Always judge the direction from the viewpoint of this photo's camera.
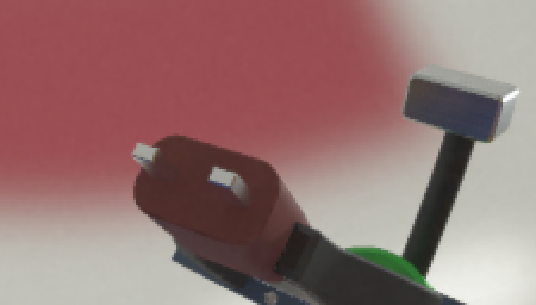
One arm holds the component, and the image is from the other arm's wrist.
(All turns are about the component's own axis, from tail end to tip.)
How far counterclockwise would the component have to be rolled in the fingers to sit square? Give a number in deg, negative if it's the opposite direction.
-5
